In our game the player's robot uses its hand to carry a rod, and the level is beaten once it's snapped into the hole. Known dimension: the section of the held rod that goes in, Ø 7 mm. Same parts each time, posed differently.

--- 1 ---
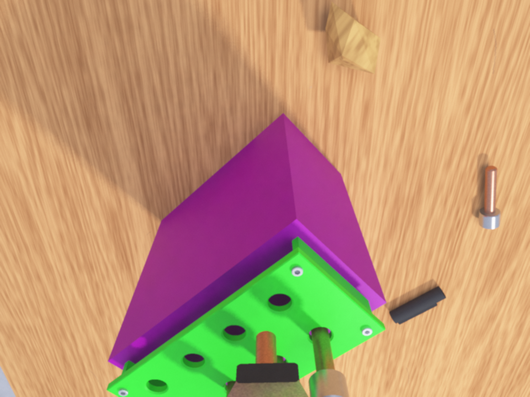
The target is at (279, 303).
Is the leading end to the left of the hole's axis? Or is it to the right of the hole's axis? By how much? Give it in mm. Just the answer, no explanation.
left, 5.3 mm
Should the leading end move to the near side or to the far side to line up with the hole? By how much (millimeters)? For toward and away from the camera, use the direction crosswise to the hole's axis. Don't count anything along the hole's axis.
far side, 0.2 mm
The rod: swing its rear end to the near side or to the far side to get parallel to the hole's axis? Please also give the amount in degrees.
0°
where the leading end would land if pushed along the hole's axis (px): (265, 303)
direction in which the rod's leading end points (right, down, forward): [0.00, -0.51, 0.86]

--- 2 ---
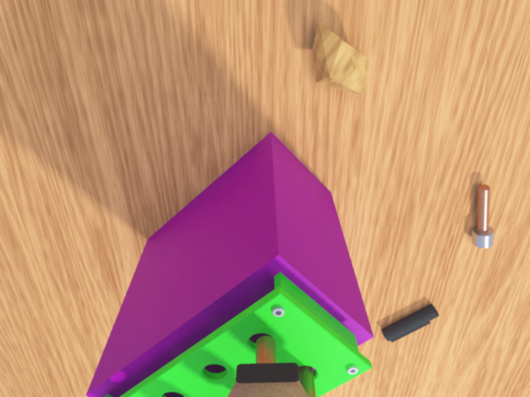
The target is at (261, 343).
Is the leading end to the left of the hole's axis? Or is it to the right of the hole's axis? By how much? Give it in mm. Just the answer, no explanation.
right, 1.7 mm
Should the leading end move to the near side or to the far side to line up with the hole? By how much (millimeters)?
far side, 4.8 mm
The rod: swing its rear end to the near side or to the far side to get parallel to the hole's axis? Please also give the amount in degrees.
far side, 4°
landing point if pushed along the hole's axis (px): (265, 334)
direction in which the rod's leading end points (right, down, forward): [0.00, -0.45, 0.89]

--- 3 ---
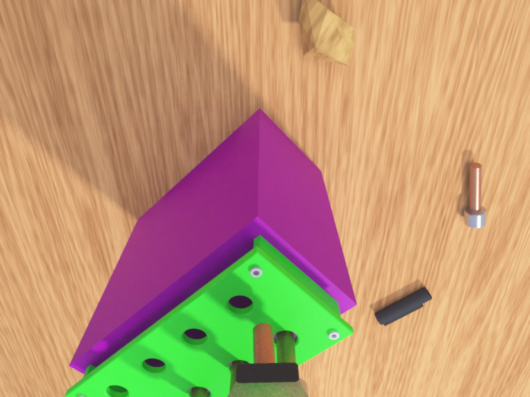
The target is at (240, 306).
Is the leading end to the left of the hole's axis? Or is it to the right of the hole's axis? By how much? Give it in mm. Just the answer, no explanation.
right, 8.1 mm
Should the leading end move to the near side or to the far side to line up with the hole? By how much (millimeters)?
near side, 0.5 mm
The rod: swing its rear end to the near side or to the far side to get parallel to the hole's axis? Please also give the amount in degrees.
near side, 6°
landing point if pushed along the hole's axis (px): (262, 307)
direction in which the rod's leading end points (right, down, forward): [-0.05, -0.60, 0.80]

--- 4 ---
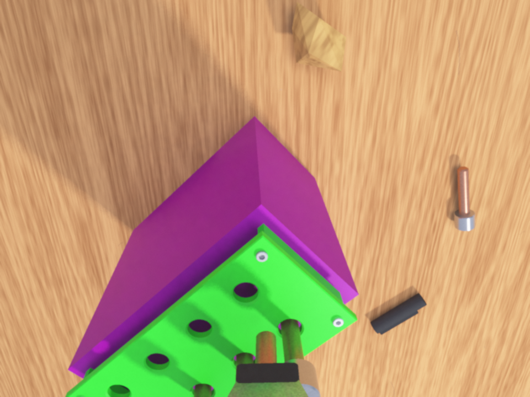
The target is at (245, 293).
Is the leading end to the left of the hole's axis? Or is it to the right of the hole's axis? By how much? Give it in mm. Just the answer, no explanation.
right, 6.6 mm
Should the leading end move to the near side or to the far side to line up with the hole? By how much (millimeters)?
near side, 9.1 mm
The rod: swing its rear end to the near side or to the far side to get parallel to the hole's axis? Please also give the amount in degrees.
near side, 4°
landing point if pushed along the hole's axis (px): (264, 312)
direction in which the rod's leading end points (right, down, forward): [0.00, -0.51, 0.86]

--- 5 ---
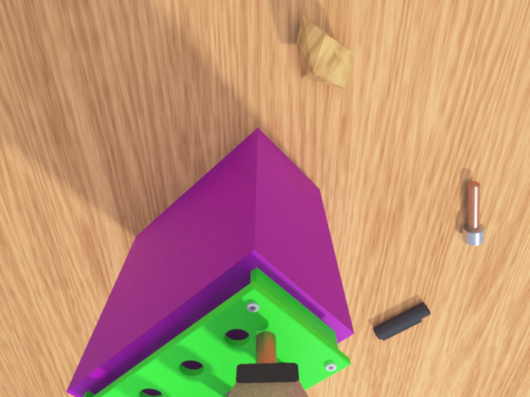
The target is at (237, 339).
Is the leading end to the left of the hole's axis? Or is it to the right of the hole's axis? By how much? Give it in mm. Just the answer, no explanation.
right, 10.1 mm
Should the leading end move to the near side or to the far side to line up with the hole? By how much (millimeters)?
far side, 5.0 mm
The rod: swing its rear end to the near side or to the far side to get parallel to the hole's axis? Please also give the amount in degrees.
0°
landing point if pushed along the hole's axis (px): (265, 330)
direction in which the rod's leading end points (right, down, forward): [0.00, -0.51, 0.86]

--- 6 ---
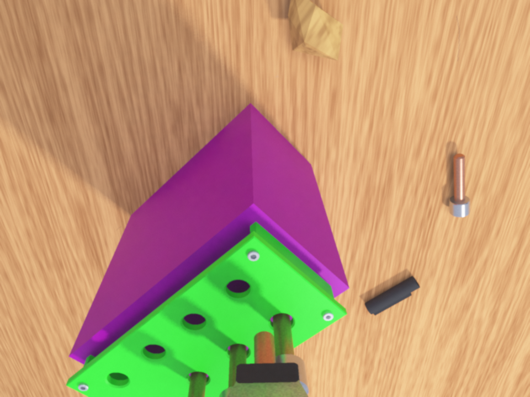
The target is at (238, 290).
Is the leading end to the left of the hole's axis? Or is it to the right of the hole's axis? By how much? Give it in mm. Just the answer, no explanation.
right, 9.0 mm
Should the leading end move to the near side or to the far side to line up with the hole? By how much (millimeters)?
near side, 6.4 mm
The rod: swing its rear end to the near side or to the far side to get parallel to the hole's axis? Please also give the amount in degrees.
0°
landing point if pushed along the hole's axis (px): (262, 302)
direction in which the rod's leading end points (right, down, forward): [-0.04, -0.51, 0.86]

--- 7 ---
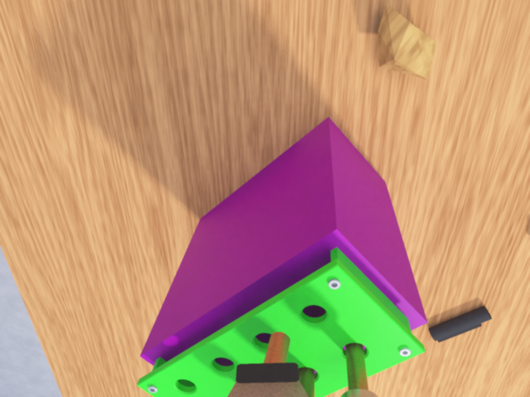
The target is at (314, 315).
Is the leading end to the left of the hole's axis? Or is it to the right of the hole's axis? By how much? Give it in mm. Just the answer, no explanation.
left, 11.3 mm
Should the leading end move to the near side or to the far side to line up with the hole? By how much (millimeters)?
near side, 0.2 mm
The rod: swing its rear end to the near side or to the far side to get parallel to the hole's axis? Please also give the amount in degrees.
0°
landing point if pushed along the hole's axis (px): (283, 313)
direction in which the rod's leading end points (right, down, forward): [0.22, -0.50, 0.84]

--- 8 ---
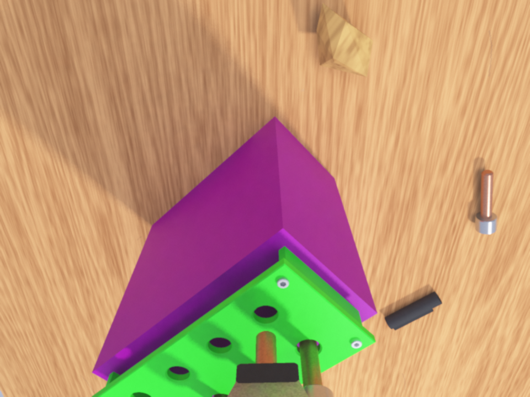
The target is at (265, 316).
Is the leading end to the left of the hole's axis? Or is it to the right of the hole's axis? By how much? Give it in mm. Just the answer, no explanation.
0.0 mm
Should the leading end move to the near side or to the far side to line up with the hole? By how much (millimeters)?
0.0 mm
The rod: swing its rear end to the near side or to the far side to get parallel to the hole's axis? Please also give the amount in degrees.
0°
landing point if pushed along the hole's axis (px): (265, 316)
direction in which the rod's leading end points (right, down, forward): [0.00, -0.51, 0.86]
